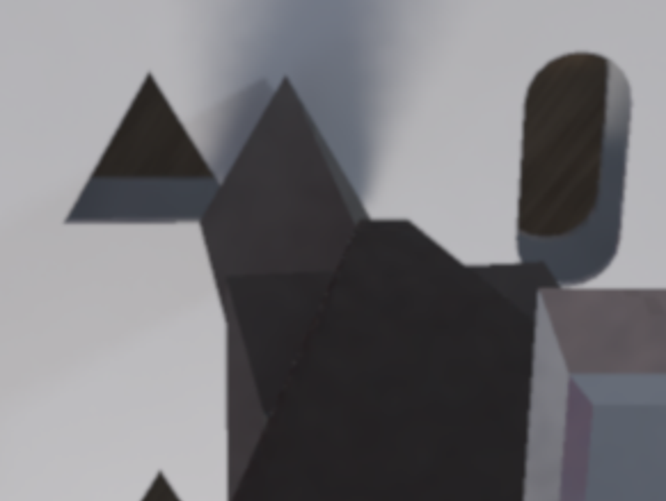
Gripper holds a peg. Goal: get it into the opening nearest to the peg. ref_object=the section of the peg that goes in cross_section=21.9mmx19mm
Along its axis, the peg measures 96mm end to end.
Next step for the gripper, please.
Tilt the peg's back end 7° left, pivoting on its leading end. Move the peg 0.0167 m left and 0.0021 m away from the camera. Then push it straight in.
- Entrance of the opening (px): (152, 173)
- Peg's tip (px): (284, 171)
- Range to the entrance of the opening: 24.8 cm
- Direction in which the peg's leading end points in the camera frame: [-0.12, -0.45, 0.89]
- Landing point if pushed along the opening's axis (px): (284, 165)
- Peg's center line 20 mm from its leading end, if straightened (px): (287, 227)
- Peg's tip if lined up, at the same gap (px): (151, 180)
